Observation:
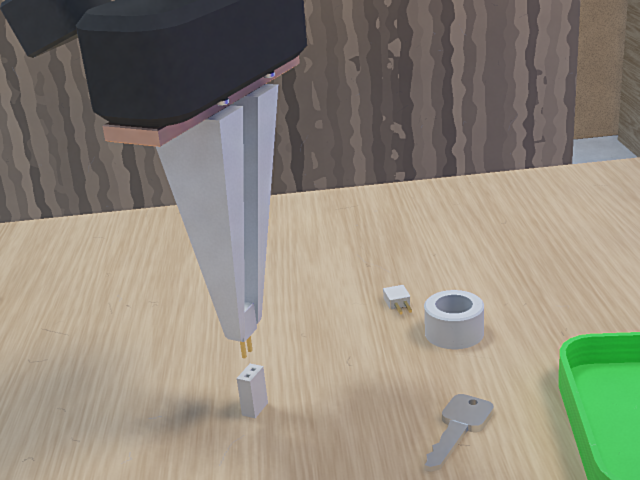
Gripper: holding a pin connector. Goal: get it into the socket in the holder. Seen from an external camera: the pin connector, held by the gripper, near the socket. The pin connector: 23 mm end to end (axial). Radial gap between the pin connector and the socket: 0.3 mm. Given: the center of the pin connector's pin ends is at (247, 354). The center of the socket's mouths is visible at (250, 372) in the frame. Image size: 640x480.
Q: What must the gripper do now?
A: It's lined up and straight, so slide it straight in.
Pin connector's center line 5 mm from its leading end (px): (246, 344)
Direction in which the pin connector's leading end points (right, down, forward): [0.08, 0.90, 0.44]
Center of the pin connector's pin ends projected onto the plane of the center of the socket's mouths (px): (249, 372)
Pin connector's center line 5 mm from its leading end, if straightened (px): (246, 344)
